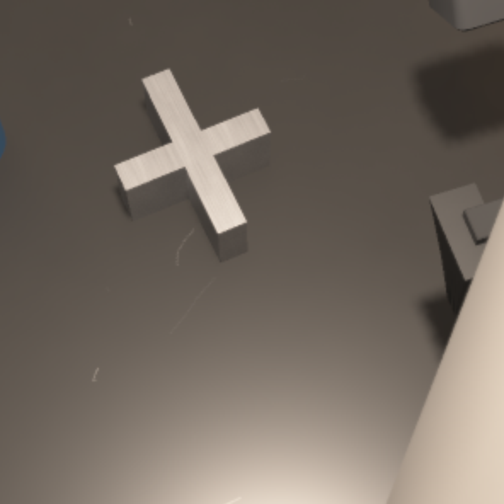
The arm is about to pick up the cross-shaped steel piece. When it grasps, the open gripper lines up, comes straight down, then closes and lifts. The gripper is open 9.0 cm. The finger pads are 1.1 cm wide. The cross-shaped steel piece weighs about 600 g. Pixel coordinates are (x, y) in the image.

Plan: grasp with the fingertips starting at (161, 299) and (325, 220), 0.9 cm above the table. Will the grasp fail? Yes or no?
Yes
